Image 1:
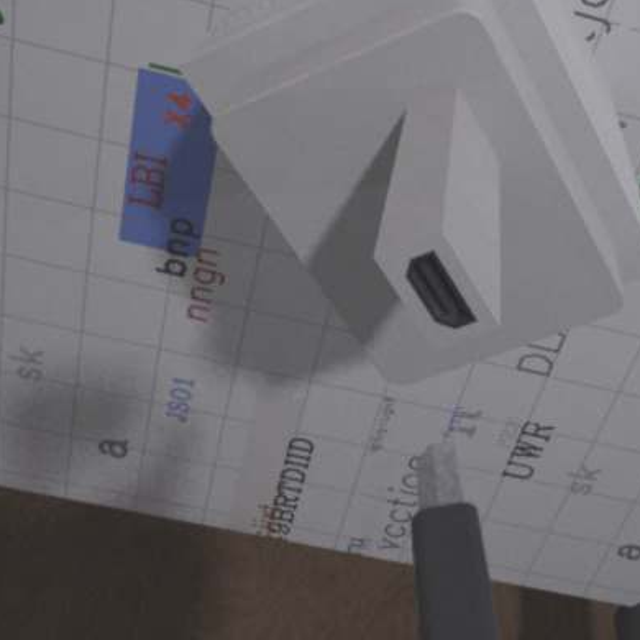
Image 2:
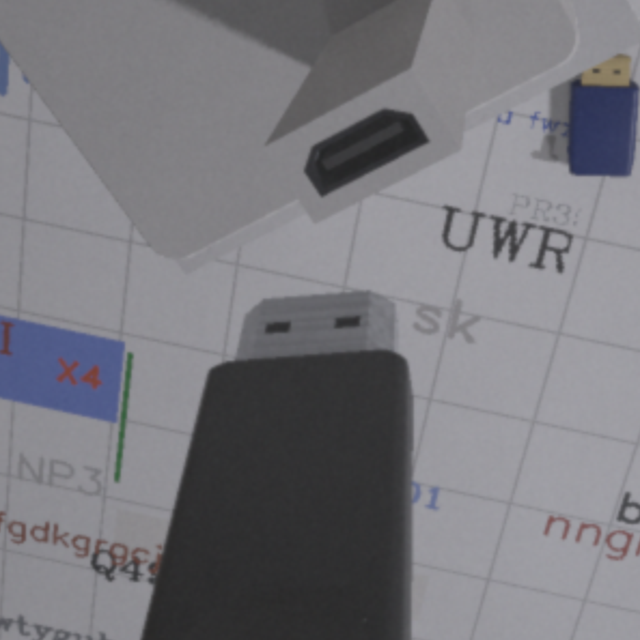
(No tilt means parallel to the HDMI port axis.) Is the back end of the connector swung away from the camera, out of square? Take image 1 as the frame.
No
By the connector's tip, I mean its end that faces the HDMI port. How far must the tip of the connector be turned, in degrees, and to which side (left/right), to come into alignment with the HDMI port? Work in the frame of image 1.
10 degrees, right
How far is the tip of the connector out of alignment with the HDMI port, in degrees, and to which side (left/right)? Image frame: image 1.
10 degrees, left
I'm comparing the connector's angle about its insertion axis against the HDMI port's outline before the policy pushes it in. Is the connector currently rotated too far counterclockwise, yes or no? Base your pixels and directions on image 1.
No.
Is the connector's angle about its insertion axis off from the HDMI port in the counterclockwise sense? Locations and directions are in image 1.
No.
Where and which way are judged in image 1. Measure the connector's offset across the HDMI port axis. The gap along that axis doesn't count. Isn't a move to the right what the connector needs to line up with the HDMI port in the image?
No
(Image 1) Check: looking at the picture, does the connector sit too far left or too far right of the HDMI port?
Too far right
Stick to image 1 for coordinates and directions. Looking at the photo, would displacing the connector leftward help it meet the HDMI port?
Yes
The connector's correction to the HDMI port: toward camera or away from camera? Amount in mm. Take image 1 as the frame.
Away from camera, 1.0 mm.
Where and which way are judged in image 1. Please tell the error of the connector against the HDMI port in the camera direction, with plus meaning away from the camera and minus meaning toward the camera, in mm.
-1.0 mm
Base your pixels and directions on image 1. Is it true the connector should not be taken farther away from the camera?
No
